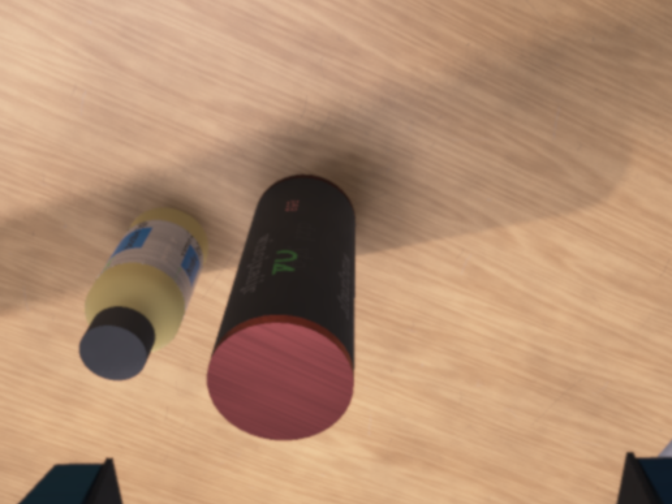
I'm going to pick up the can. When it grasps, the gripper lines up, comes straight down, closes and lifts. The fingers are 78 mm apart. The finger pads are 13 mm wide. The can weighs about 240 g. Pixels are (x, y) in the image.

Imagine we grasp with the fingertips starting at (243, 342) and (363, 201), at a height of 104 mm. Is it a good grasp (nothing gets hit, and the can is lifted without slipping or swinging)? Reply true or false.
false
